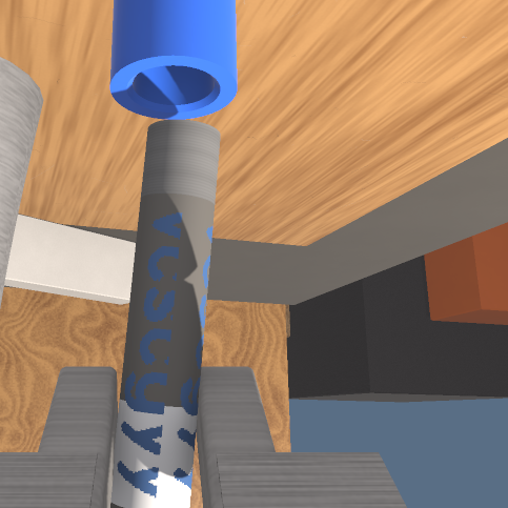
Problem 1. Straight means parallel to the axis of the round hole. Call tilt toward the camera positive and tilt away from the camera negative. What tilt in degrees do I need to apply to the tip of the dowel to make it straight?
-6°
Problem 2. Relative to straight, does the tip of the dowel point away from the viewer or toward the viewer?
toward
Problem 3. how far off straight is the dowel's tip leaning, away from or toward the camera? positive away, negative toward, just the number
-6°
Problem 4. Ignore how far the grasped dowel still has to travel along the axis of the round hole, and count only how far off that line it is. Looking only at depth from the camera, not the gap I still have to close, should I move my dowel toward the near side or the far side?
Toward the near side.
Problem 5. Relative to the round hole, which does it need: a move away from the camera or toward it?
toward
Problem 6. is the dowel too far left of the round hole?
no
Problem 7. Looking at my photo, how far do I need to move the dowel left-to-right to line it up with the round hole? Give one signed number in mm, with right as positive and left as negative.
-1.6 mm
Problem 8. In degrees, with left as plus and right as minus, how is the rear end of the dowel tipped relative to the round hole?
+5°
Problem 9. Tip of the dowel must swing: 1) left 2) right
1
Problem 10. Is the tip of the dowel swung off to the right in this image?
Yes.
